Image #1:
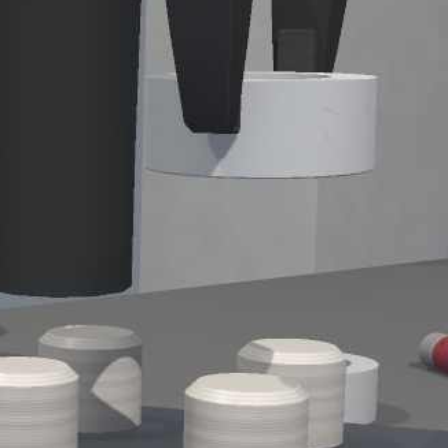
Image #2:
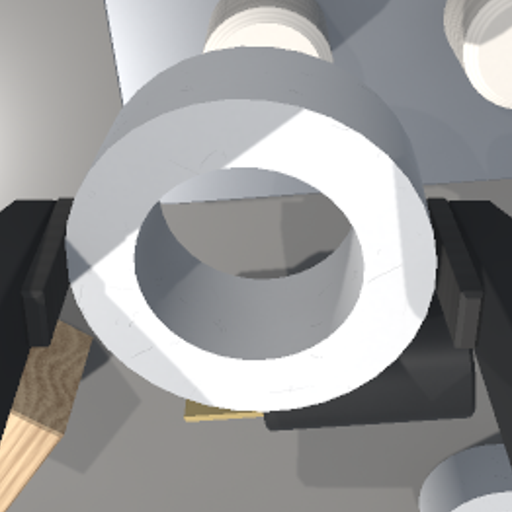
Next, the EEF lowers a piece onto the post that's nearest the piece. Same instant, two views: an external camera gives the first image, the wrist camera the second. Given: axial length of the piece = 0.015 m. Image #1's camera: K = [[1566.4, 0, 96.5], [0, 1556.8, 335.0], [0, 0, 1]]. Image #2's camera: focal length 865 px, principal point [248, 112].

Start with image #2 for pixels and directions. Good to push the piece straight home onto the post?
No. Swing the piece's rear end 3° right, pivoting on its leading end. Then push it straight on.
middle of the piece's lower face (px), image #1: [257, 167]
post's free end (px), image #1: [247, 382]
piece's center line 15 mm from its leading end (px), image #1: [259, 78]
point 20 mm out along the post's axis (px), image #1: [251, 269]
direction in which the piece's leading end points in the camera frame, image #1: [0.00, 0.98, 0.21]
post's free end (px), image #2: [266, 75]
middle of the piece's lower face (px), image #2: [257, 196]
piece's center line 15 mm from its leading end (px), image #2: [248, 266]
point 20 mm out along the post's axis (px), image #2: [266, 127]
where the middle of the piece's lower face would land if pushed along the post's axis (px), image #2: [261, 79]
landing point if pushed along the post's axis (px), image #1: [250, 383]

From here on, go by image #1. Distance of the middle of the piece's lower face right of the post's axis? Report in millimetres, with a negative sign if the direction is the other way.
0.5
